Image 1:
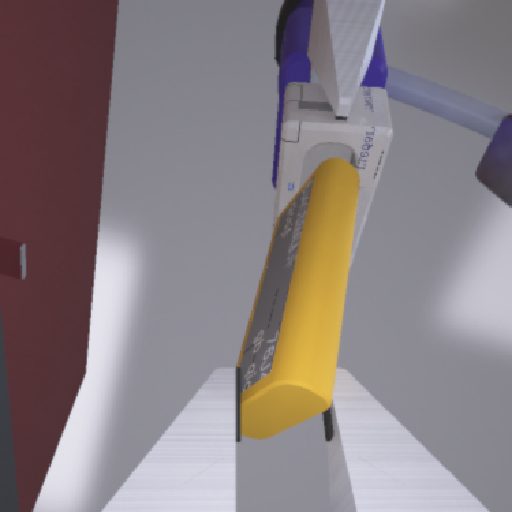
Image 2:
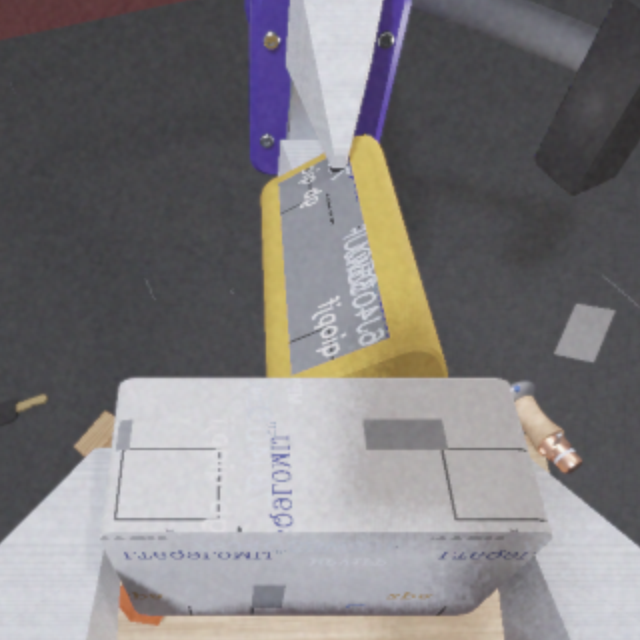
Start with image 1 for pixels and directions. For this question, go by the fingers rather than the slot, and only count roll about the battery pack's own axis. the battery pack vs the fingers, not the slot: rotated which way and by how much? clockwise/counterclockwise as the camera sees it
clockwise, 29°

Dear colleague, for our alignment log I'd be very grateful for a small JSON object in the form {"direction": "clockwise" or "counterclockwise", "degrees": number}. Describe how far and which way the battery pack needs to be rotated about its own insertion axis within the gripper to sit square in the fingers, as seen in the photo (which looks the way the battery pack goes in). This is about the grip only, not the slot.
{"direction": "counterclockwise", "degrees": 29}

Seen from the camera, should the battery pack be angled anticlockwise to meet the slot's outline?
Yes

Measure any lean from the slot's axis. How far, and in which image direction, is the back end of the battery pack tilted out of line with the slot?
7° to the left

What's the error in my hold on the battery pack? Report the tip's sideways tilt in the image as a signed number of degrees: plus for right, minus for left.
7°

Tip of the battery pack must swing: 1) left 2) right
1

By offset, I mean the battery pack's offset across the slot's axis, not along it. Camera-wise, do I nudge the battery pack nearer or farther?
farther

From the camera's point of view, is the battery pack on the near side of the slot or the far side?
The near side.

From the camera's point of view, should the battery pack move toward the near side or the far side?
Toward the far side.

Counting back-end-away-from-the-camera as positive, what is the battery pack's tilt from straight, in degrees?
-2 degrees

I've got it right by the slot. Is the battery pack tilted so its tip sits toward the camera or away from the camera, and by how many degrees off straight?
Tip away from the camera, 2°

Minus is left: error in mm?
-2.9 mm
